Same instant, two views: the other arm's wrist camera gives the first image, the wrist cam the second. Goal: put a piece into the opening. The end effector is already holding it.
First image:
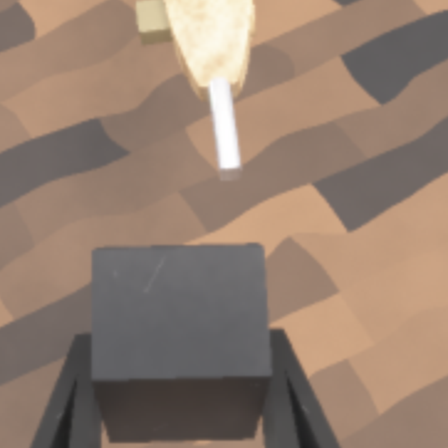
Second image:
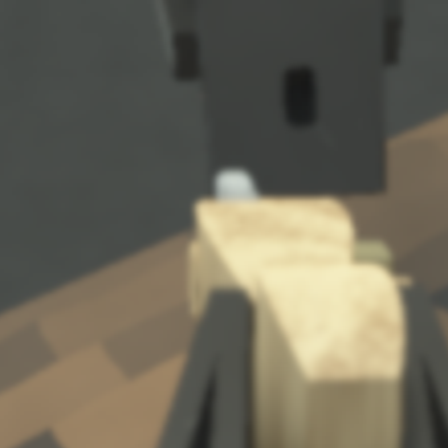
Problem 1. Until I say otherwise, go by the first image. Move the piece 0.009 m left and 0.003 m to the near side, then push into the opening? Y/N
No. Tilt the piece's back end 5° right and 10° to the far side, pivoting on its tip. Twist it 5° counterclockwise, as seen from its back end. Then make that move, and slide it straight in.

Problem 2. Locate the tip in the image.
(230, 173)

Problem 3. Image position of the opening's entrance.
(173, 298)

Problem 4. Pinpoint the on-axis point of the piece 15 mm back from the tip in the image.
(217, 77)

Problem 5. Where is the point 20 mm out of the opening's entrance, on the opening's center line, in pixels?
(170, 166)

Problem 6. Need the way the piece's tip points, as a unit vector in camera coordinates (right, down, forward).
[0.11, 0.97, -0.22]

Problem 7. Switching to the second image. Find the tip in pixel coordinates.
(232, 204)

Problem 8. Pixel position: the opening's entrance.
(300, 97)

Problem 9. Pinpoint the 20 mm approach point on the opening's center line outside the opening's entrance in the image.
(316, 171)

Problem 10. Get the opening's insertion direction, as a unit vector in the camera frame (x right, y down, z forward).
[-0.07, -0.41, 0.91]

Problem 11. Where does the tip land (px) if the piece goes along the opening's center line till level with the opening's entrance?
(224, 126)

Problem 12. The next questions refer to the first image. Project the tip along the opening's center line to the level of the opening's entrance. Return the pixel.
(236, 304)

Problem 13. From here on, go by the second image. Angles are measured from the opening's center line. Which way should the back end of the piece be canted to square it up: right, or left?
It should be canted left.

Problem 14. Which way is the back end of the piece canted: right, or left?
It's canted right.
